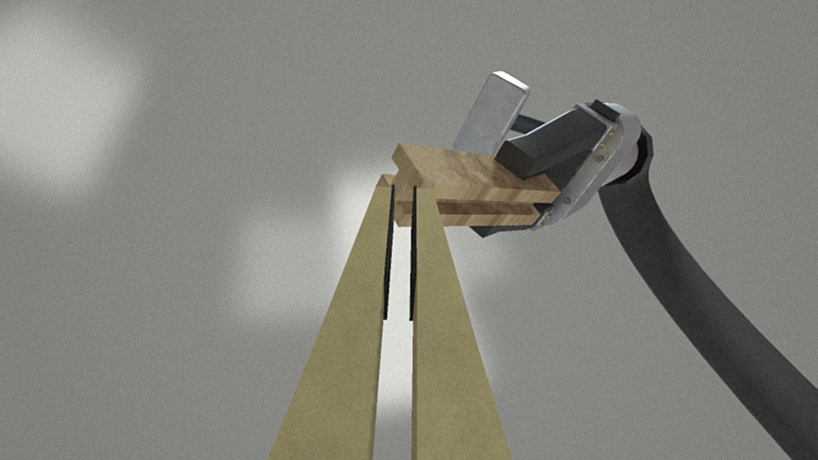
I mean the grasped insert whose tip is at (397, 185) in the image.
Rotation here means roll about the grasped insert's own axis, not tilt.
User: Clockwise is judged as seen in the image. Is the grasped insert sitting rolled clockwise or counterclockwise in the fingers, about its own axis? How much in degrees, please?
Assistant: 6° clockwise
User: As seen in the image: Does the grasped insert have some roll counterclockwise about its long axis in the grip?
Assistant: No
